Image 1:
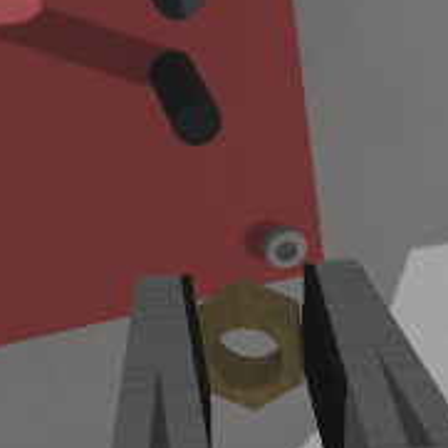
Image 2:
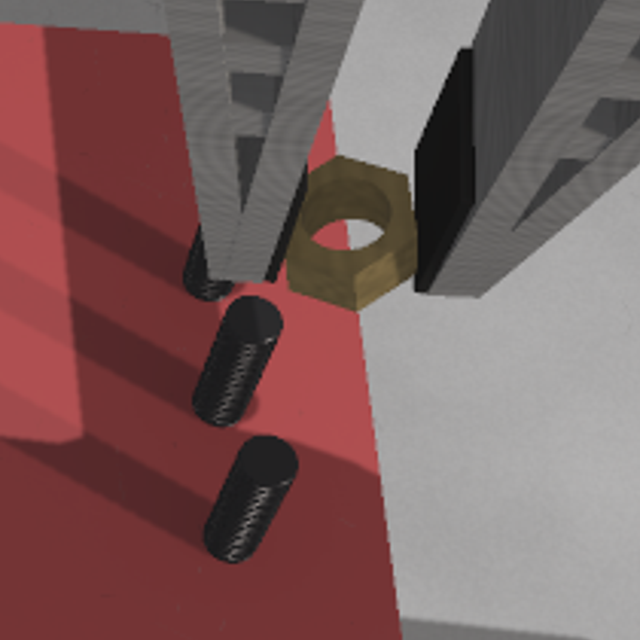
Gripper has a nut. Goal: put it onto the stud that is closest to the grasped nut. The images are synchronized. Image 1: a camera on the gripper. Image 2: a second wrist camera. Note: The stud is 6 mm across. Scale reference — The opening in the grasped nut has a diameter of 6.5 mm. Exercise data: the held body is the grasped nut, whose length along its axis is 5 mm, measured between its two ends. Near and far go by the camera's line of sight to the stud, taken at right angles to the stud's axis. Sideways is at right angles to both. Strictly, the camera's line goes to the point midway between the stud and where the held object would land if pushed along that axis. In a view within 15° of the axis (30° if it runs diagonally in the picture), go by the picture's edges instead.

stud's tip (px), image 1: [198, 123]
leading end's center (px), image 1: [250, 327]
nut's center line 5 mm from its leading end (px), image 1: [246, 358]
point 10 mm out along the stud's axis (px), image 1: [217, 160]
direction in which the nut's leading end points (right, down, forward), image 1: [0.11, -0.32, 0.94]
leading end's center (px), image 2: [348, 254]
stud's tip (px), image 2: [269, 459]
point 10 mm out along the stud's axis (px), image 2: [296, 404]
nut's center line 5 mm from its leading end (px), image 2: [346, 214]
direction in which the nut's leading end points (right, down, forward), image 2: [0.19, 0.48, 0.86]
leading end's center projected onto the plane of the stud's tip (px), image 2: [236, 490]
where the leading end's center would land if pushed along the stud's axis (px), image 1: [173, 156]
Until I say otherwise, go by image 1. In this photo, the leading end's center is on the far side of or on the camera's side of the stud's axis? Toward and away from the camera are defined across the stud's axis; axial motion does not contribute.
far side
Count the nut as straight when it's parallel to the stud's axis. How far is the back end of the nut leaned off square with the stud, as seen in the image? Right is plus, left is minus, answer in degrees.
-17.5°
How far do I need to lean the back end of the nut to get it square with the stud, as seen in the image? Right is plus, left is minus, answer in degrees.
17.5°
